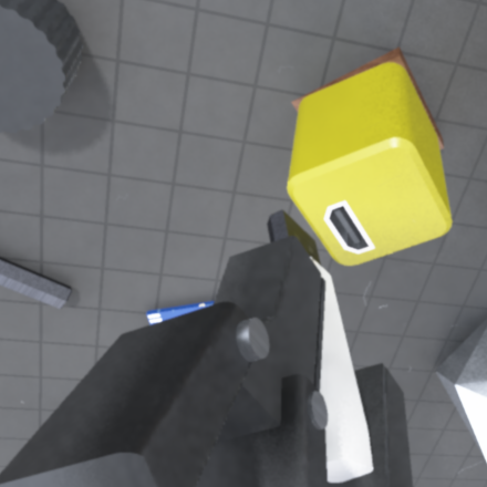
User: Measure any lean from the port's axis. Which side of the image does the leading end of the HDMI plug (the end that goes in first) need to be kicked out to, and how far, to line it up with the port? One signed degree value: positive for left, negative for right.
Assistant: -15°
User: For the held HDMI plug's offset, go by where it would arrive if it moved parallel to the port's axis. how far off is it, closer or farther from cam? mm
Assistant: closer, 18.6 mm
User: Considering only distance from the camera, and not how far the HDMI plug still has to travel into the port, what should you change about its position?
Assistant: Move it farther from the camera
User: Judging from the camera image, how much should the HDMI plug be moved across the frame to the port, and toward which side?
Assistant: 12.3 mm toward the right
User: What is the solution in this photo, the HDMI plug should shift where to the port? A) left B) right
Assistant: B
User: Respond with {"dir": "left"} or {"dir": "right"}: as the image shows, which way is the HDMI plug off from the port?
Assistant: {"dir": "left"}
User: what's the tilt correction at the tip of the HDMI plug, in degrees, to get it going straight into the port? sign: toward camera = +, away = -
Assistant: -14°
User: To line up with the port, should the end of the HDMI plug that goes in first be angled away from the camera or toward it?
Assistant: away
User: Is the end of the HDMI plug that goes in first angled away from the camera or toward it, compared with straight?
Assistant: toward
